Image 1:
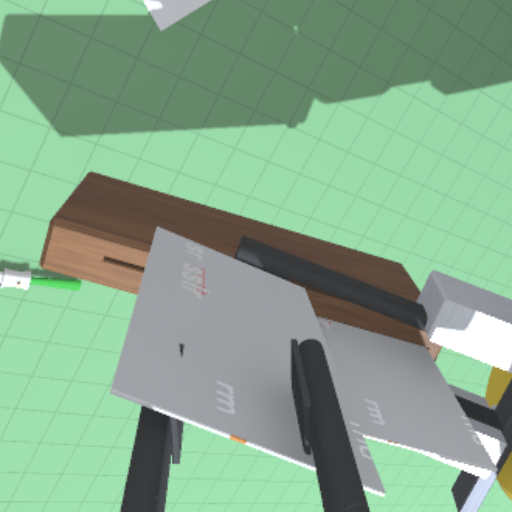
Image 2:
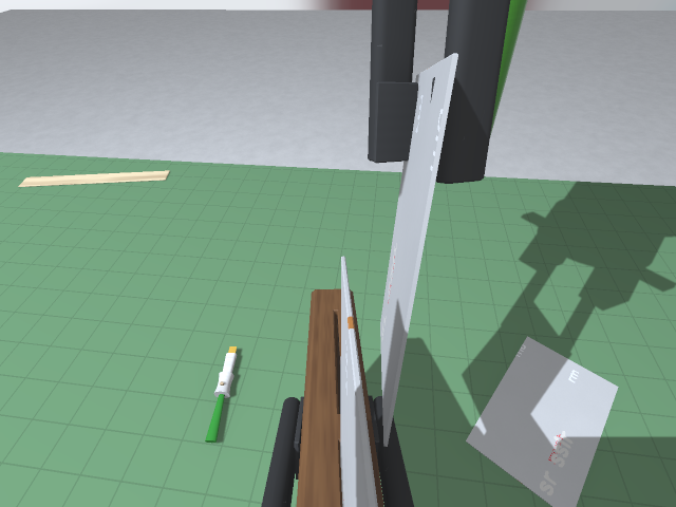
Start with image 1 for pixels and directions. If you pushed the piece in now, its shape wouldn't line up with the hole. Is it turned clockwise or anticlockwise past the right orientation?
It's turned clockwise past it.
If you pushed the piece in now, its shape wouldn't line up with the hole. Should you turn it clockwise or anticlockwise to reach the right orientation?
Turn it anticlockwise.
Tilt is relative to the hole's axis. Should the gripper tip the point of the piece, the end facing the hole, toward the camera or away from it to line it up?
Toward the camera
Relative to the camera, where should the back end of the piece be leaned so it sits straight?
Away from the camera
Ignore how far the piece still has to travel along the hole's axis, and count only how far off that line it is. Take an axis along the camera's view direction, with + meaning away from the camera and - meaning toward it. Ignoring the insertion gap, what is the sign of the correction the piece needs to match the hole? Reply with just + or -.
+
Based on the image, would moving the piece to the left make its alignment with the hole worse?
No
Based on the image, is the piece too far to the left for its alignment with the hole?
No
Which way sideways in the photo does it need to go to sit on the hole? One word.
left
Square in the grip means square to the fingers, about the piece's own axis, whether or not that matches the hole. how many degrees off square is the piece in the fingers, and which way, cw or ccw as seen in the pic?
26.8° cw
